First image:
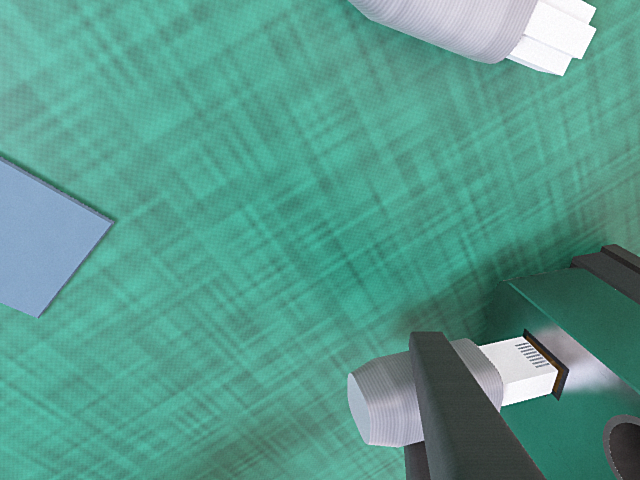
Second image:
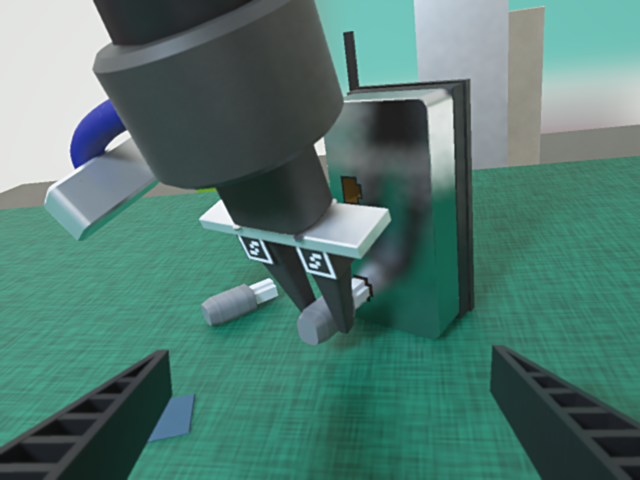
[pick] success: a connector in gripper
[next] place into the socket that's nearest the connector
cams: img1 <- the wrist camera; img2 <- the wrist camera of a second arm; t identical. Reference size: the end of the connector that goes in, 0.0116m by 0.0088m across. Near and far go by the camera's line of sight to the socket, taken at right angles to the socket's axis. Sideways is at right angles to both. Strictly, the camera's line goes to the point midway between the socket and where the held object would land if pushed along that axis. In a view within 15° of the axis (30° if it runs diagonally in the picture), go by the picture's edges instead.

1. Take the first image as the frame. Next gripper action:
It's lined up and straight, so guide it straight in.
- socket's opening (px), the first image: (541,363)
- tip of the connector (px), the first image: (537,363)
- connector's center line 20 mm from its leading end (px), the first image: (459,382)
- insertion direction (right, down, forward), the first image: [0.96, -0.14, 0.25]
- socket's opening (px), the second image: (361,288)
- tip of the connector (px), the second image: (360,289)
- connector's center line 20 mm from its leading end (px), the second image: (337,307)
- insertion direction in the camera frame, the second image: [0.61, -0.38, 0.69]
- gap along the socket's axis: 1 mm
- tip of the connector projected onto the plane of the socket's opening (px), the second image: (361,288)
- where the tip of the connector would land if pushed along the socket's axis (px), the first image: (541,362)

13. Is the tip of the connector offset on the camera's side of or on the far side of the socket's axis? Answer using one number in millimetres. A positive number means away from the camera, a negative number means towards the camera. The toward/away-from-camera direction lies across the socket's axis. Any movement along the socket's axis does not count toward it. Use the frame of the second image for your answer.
0
